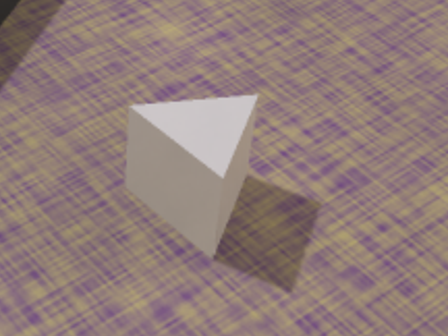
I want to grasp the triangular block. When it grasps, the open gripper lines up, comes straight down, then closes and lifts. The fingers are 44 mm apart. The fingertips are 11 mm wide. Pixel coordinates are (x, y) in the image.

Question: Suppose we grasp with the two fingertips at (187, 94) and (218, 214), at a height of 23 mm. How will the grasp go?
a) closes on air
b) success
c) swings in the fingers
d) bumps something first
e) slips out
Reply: b
